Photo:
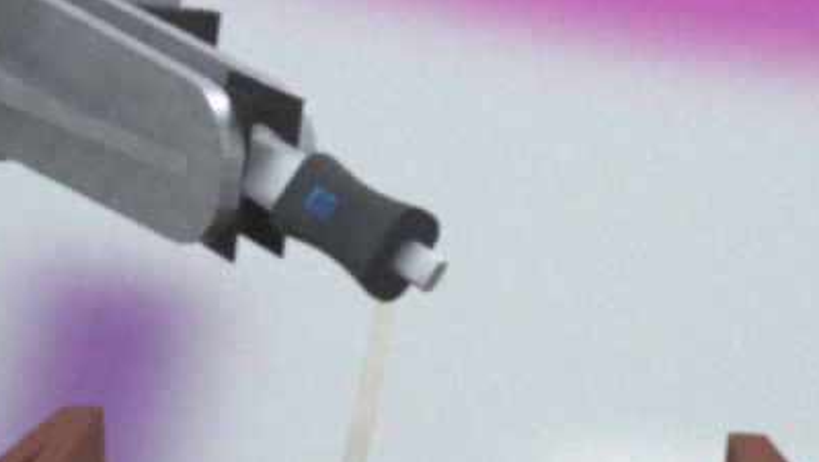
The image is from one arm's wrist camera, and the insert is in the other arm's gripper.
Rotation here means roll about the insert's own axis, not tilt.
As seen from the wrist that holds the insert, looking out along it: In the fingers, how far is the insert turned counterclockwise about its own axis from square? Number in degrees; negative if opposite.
29
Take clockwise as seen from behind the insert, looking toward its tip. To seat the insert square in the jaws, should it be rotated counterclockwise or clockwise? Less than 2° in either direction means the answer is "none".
Clockwise
